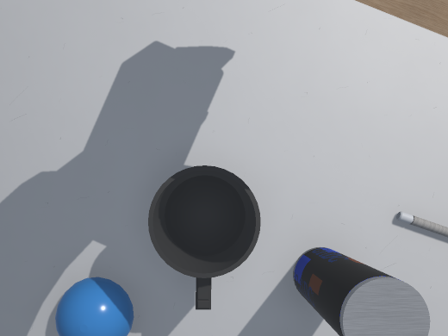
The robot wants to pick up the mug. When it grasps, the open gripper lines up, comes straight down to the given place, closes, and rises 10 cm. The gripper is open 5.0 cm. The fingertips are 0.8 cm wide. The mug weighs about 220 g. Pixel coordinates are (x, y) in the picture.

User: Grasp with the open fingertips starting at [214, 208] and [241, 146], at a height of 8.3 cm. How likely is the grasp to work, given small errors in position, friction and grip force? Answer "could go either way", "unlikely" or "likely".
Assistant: could go either way
